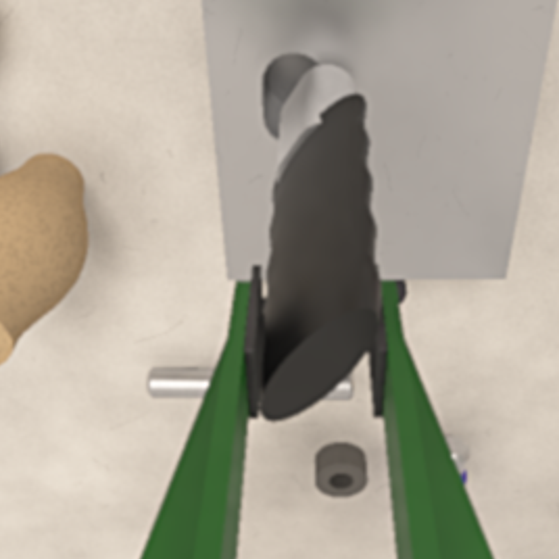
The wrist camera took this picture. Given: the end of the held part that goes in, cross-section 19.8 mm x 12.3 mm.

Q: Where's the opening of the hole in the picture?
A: (294, 101)
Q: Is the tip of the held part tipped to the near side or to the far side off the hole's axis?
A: Near side
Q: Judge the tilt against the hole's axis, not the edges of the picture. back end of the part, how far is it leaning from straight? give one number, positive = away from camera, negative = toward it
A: +5°
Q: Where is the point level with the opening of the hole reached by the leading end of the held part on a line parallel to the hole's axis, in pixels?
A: (317, 100)
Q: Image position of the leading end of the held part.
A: (317, 102)
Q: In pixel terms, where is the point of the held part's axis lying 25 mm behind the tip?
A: (317, 167)
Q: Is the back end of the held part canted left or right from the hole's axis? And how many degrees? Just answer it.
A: 0°
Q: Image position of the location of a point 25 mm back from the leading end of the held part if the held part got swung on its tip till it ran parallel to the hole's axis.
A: (318, 157)
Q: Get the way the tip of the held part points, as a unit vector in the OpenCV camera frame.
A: [0.01, -0.68, 0.73]
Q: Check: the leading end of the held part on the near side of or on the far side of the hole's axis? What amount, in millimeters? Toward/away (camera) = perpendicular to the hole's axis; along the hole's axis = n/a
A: 0.2 mm to the near side
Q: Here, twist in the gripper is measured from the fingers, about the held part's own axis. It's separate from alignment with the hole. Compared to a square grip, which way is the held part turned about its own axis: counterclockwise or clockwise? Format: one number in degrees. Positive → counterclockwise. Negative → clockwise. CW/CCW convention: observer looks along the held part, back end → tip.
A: -32
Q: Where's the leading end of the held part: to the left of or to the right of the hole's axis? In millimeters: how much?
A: 5.0 mm right
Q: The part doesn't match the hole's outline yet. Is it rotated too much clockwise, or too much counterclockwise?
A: It's rotated too much clockwise.
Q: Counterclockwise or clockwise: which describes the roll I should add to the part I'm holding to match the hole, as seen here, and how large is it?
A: Counterclockwise, 32°.
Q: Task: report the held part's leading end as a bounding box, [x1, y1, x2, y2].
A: [282, 64, 353, 137]
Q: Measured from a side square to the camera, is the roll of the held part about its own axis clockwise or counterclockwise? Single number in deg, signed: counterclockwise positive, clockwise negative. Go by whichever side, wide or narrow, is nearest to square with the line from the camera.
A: -32
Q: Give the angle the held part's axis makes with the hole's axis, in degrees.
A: 5
